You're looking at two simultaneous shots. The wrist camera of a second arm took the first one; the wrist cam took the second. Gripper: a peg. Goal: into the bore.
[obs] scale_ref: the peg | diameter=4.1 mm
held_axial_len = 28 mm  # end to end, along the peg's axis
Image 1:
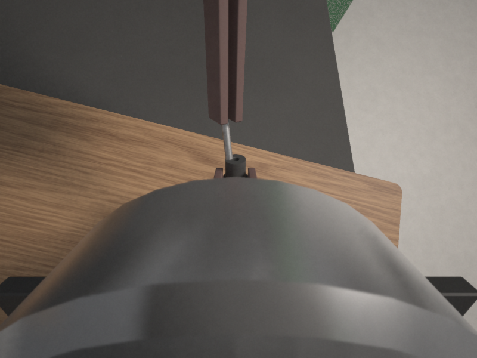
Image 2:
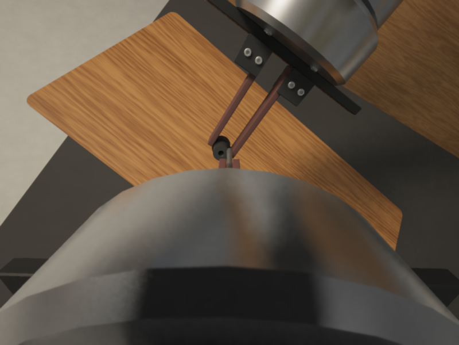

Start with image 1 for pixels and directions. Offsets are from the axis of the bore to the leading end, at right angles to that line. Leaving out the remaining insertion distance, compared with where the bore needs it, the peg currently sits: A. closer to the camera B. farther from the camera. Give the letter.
A
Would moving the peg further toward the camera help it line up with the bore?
No
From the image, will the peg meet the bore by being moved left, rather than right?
No
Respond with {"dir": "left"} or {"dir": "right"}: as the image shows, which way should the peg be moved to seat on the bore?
{"dir": "right"}
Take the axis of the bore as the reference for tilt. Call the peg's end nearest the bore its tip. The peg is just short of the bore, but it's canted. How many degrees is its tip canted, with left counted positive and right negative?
-5.6°
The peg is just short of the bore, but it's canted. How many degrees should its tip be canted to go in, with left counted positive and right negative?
+5.6°
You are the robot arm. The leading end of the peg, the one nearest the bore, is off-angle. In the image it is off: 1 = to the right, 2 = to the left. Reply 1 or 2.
1
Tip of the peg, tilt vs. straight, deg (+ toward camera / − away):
14.7°
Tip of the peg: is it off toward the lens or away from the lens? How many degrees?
Toward the lens, 14.7°
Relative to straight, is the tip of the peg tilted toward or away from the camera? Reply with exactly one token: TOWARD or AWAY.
TOWARD
